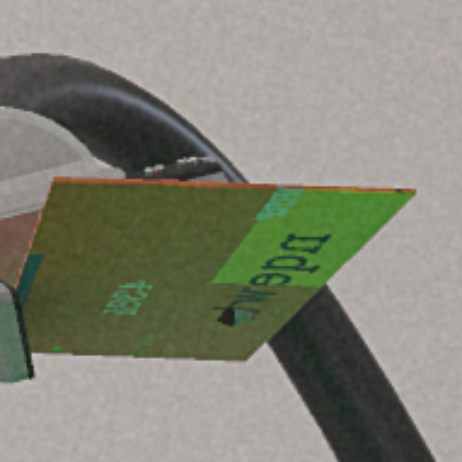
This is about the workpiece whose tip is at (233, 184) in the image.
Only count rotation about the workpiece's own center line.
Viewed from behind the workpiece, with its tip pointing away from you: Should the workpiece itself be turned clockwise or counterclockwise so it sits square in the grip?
clockwise

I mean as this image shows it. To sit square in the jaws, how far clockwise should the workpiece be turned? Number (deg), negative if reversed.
-18

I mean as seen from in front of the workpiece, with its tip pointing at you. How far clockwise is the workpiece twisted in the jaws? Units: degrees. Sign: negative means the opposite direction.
18

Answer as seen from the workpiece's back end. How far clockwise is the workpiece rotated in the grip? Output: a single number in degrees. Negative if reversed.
-18
